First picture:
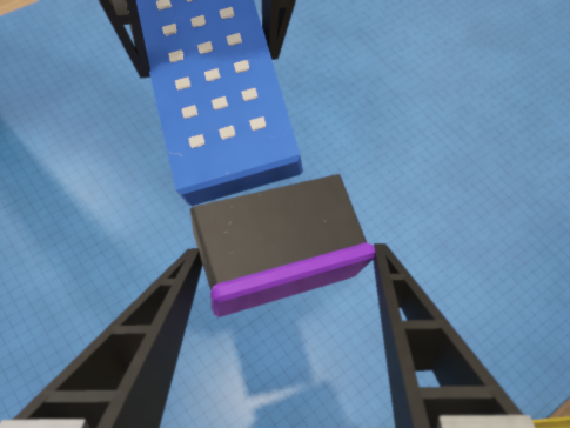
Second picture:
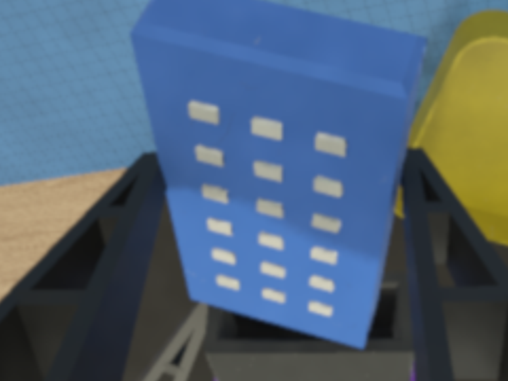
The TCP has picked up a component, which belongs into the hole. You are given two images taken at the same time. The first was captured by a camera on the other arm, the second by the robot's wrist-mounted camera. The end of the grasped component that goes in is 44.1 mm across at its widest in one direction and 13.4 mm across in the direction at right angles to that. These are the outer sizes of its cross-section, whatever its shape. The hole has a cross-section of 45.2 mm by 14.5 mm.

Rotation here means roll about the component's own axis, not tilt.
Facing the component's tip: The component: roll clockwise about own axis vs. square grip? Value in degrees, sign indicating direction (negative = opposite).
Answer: -15.9

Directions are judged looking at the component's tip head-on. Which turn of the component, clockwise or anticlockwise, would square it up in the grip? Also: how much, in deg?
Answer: clockwise, 15.9°
